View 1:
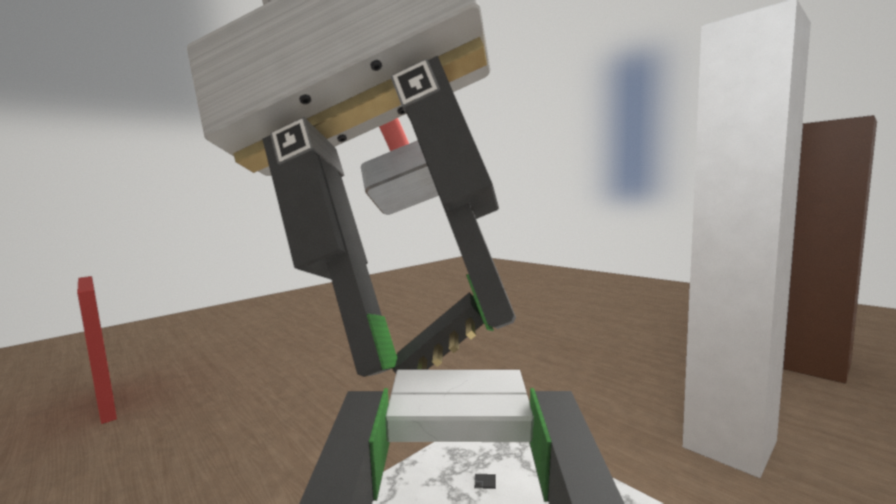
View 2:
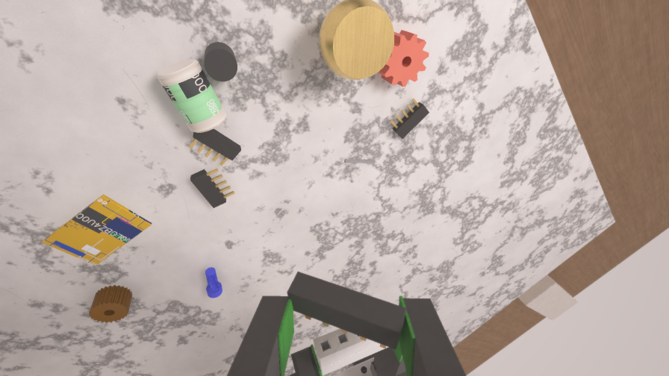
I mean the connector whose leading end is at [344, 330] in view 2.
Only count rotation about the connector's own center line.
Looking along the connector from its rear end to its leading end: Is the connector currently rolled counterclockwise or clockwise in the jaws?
Clockwise
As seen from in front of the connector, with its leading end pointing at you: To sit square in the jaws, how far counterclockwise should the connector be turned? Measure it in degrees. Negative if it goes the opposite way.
-19
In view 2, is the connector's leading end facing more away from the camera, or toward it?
Away
